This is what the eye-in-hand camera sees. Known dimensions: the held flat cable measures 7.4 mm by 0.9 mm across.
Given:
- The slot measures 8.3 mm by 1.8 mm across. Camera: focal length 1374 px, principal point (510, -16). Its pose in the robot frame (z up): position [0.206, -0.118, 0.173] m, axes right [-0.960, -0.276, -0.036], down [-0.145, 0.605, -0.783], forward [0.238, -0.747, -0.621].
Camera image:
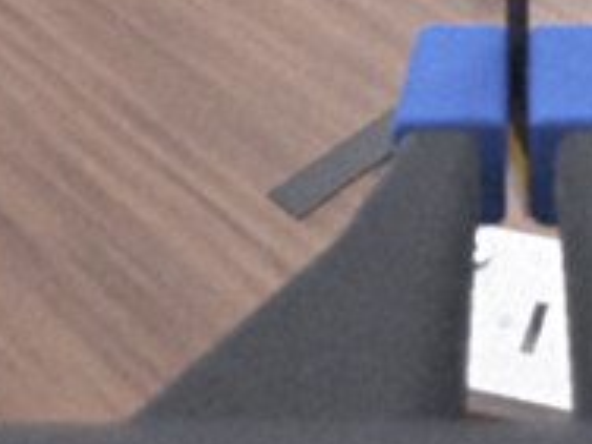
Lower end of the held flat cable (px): (519, 195)
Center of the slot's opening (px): (534, 327)
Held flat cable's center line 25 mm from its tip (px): (517, 33)
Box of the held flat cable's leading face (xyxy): [507, 172, 532, 219]
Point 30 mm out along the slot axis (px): (528, 168)
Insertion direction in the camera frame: [0.04, 0.78, 0.62]
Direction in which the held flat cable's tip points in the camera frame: [0.02, 0.78, 0.63]
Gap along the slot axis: 29.1 mm
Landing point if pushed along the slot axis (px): (526, 349)

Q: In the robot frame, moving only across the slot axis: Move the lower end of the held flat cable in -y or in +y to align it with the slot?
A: -y

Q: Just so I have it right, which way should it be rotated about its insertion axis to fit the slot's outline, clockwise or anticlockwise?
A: Clockwise

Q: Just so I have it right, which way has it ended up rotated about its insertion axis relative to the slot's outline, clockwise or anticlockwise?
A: Anticlockwise

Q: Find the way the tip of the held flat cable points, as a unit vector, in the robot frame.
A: [0.02, -0.01, -1.00]

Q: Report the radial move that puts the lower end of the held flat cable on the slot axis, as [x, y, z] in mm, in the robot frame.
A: [-0.1, -3.6, 0.0]

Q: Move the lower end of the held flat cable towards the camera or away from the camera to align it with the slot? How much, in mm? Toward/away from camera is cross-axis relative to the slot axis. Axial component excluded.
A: Away, 3.4 mm

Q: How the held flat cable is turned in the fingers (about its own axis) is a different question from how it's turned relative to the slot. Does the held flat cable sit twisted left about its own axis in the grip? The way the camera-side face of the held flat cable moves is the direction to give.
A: No
